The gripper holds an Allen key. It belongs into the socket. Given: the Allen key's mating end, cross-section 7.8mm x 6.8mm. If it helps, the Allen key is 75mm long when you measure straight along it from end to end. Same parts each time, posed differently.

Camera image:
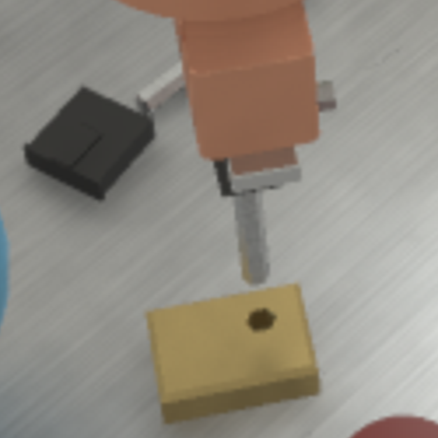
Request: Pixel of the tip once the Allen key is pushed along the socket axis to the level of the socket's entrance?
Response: (260, 319)

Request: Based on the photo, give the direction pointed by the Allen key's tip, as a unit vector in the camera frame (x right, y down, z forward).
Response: [-0.01, 0.71, 0.71]

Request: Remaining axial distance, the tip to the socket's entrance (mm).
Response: 20.6 mm

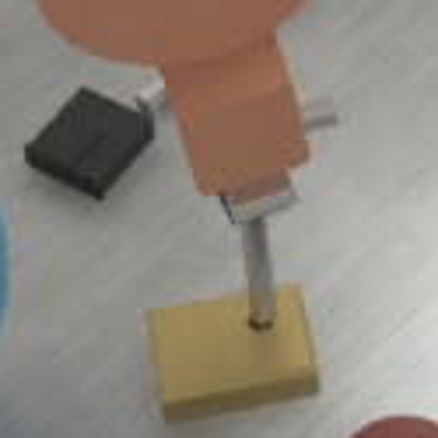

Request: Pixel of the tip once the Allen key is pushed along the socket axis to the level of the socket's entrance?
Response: (264, 321)

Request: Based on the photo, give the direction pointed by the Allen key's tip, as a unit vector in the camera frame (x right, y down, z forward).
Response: [0.01, 0.79, 0.61]

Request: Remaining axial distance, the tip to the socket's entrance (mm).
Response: 2.9 mm

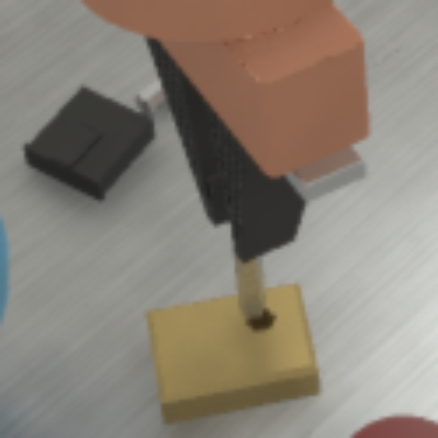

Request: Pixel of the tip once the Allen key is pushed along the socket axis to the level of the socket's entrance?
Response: (253, 308)

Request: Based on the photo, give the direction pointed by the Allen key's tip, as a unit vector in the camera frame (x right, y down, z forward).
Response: [-0.04, 0.60, 0.80]

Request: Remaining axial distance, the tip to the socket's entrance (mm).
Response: 0.6 mm

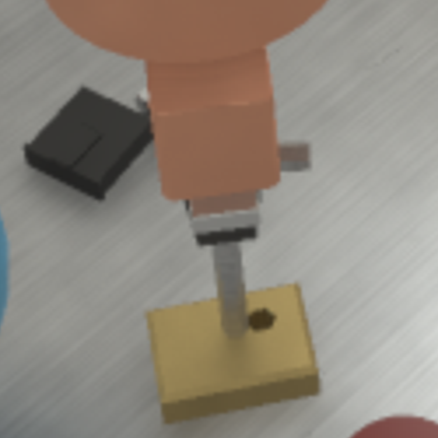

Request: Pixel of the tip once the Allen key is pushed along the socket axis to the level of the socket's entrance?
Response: (235, 330)

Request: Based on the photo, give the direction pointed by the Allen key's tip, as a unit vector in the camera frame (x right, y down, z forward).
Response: [0.00, 0.74, 0.67]

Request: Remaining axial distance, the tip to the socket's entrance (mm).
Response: 0.6 mm
